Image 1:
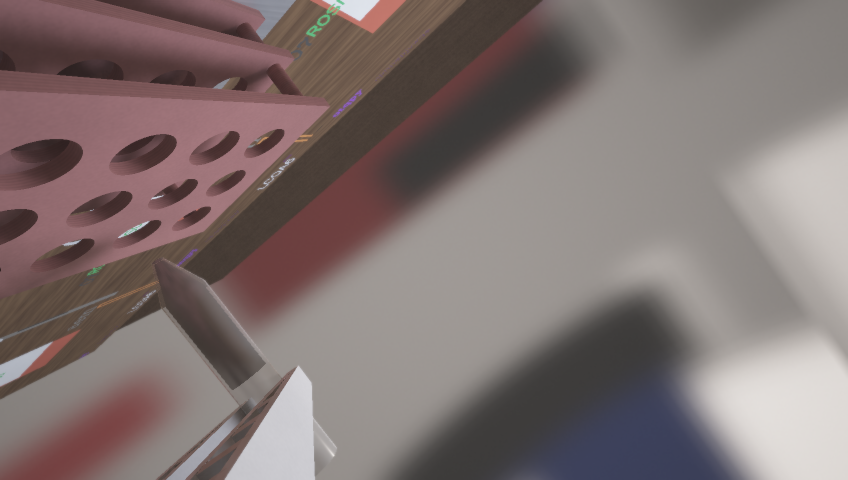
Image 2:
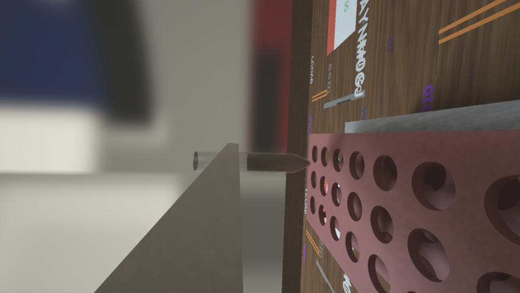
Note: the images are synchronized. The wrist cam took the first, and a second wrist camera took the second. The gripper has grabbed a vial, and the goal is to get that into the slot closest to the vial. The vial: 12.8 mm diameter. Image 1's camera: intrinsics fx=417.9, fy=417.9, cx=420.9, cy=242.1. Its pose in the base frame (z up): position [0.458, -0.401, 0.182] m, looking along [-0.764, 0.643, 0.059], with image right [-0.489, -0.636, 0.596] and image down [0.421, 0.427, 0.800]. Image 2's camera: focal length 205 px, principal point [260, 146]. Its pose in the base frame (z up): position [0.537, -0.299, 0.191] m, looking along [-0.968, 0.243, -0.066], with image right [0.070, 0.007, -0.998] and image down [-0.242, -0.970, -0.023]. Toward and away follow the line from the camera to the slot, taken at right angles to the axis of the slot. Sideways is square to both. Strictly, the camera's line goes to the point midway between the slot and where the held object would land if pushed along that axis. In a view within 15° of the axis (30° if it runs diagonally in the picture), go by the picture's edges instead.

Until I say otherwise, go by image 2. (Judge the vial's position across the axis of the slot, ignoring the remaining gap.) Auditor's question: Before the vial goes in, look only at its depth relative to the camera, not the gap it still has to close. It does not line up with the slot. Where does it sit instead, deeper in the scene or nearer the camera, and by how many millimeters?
Nearer the camera, 3.4 mm

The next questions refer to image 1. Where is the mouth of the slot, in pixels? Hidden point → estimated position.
[137, 234]

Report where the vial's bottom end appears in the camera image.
[157, 260]

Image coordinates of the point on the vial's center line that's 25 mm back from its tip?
[213, 331]

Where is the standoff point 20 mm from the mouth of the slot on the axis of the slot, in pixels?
[181, 289]

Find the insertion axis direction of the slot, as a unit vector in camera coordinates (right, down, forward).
[-0.60, -0.80, -0.06]

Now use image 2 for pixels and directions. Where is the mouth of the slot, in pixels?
[324, 156]

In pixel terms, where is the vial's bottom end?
[310, 163]

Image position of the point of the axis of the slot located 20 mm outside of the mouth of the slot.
[295, 155]

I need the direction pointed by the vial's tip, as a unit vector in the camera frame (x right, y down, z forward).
[1.00, 0.02, 0.07]

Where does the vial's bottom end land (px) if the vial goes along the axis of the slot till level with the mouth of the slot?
[326, 163]

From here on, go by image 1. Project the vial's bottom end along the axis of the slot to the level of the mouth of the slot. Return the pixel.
[132, 229]

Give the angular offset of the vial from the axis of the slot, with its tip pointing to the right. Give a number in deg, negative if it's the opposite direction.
0
